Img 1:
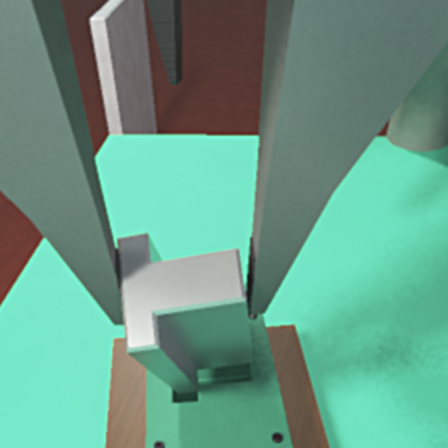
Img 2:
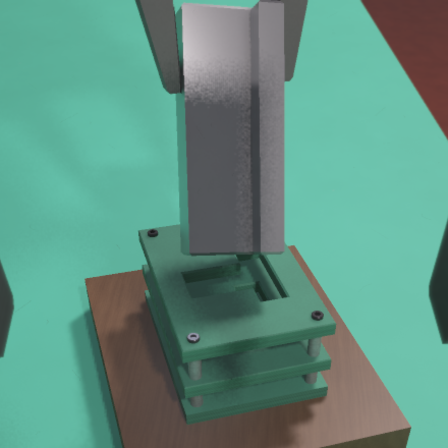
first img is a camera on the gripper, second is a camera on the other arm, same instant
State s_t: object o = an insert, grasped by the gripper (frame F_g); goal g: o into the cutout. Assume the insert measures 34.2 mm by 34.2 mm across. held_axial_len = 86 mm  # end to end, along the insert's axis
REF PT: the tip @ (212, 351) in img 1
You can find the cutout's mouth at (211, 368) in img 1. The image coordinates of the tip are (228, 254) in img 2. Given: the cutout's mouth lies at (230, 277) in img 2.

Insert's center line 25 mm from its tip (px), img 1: (206, 337)
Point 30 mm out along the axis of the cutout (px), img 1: (209, 320)
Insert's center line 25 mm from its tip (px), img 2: (226, 187)
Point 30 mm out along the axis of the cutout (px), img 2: (230, 210)
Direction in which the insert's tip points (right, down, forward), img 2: [0.02, 0.97, 0.22]
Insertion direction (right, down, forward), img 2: [0.00, 0.72, 0.70]
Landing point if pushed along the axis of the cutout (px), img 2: (228, 278)
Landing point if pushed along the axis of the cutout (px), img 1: (213, 368)
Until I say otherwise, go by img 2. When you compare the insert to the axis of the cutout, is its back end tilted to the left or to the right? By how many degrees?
1° left
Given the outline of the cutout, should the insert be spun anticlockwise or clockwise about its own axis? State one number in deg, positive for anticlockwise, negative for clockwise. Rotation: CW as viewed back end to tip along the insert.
0
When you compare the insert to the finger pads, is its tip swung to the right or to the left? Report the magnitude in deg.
7° left
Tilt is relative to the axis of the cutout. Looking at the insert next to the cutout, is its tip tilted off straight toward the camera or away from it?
Its tip is tilted off toward the camera.
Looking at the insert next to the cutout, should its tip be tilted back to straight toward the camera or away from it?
Its tip should be tilted back away from the camera.
